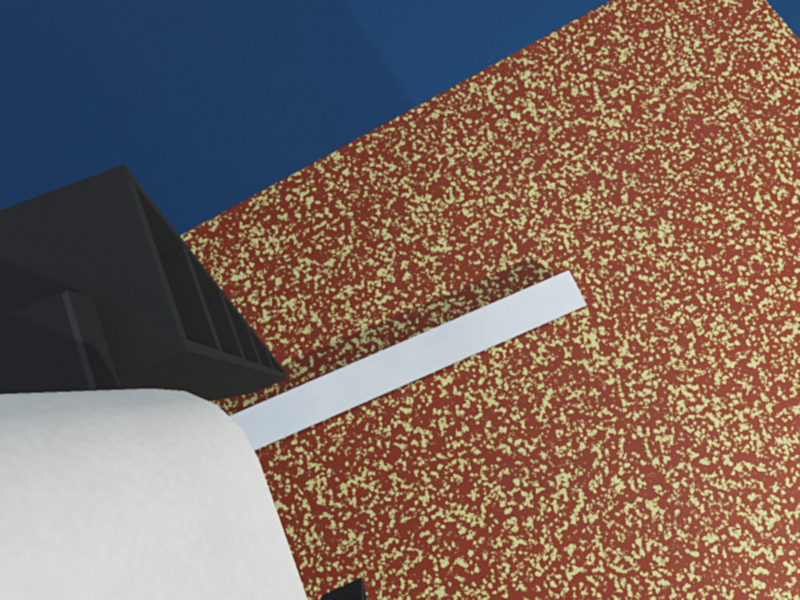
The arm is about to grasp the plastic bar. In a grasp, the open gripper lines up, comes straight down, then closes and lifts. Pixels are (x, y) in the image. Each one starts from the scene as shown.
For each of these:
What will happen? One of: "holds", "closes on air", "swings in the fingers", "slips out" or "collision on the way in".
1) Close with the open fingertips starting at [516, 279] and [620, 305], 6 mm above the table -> slips out
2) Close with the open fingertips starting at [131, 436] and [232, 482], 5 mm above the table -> slips out
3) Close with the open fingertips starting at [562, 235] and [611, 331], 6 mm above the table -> closes on air
